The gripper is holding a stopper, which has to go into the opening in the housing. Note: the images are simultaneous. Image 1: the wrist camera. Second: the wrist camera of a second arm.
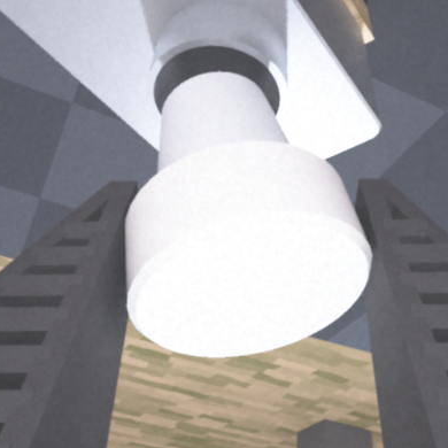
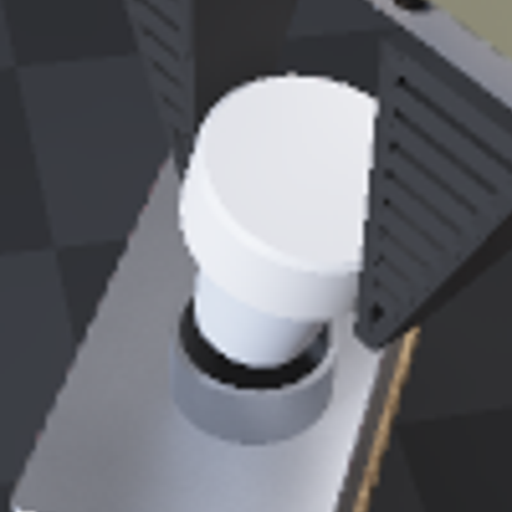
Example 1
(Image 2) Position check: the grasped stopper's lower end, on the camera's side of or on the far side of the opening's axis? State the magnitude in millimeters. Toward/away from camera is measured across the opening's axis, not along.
Camera's side, 0.1 mm
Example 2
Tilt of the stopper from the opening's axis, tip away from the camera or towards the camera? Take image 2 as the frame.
Away
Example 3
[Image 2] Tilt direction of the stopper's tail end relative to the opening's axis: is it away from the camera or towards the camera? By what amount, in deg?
Towards, 8 degrees
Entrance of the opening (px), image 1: (217, 99)
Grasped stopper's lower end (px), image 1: (215, 116)
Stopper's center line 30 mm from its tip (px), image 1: (246, 256)
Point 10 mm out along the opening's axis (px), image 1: (212, 137)
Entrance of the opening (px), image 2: (255, 330)
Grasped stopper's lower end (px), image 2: (256, 311)
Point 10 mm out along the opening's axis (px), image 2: (259, 286)
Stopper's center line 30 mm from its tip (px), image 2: (304, 195)
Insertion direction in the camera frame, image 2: [-0.06, 0.63, 0.77]
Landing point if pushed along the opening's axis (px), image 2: (254, 331)
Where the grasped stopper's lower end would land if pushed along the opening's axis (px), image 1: (217, 100)
